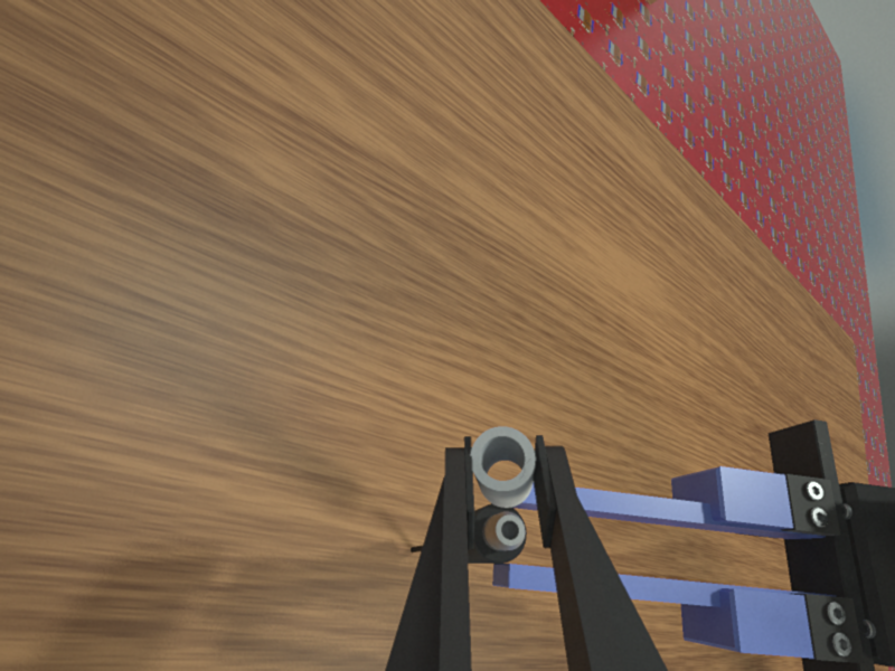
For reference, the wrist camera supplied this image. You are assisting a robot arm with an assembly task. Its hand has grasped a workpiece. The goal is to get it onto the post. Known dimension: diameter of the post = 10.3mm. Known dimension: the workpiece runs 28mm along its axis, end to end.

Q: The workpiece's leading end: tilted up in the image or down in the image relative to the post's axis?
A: Down

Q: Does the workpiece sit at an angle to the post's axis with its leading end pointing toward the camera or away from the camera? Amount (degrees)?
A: Away, 13 degrees

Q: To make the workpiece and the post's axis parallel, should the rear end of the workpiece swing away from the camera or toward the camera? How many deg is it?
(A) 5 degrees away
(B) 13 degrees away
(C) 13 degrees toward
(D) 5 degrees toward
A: B

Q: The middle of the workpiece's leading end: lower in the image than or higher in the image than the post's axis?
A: Higher

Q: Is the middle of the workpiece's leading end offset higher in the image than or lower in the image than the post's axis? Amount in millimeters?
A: Higher, 13.0 mm
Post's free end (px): [510, 530]
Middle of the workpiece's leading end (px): [505, 479]
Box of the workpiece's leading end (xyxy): [478, 452, 532, 507]
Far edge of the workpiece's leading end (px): [530, 469]
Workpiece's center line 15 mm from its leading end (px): [504, 469]
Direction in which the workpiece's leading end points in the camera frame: [0.12, 0.43, 0.90]

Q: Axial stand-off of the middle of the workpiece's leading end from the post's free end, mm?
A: Can't tell exactly from nearly end-on: roughly 0 to 8 mm. A look from the side would settle it.
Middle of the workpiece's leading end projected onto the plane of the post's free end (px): [503, 480]
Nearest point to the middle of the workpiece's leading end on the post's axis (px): [512, 529]
